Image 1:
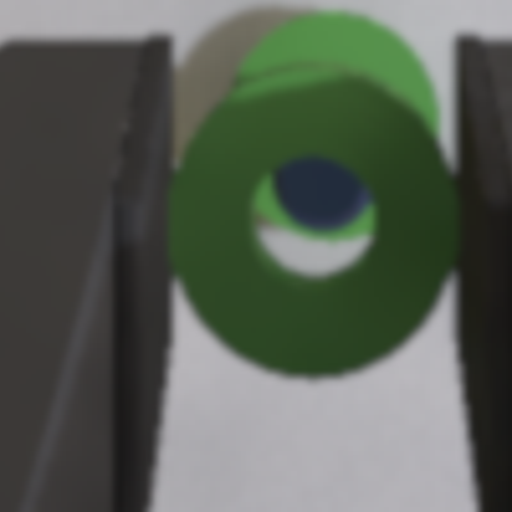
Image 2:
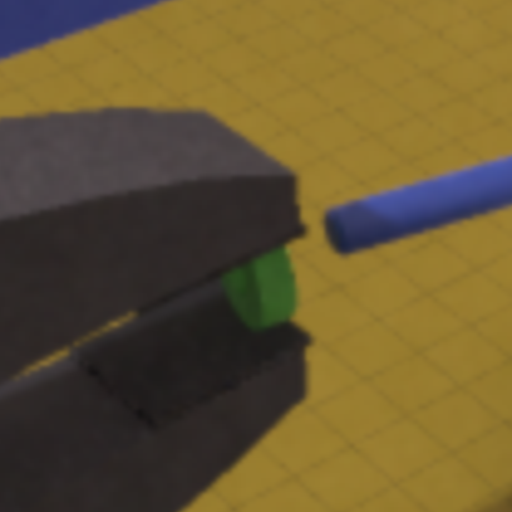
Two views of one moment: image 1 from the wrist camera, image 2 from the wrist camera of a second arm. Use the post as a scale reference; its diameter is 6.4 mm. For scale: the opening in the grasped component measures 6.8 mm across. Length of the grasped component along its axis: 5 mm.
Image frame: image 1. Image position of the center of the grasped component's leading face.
[315, 209]
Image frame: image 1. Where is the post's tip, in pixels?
[323, 177]
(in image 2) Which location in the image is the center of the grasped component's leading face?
[270, 257]
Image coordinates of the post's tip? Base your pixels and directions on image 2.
[331, 233]
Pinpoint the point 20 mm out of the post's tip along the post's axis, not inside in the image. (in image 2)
[182, 277]
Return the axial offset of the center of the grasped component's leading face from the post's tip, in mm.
8.7
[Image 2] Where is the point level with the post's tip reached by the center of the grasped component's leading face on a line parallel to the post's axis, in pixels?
[334, 238]
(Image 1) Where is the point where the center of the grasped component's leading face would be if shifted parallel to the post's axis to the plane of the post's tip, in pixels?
[318, 191]
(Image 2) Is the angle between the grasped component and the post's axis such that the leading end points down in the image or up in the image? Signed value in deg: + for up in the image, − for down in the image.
2
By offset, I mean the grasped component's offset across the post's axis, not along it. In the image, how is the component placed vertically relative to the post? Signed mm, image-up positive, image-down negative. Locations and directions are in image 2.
-0.7 mm
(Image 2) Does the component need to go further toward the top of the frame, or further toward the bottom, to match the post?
Further toward the top
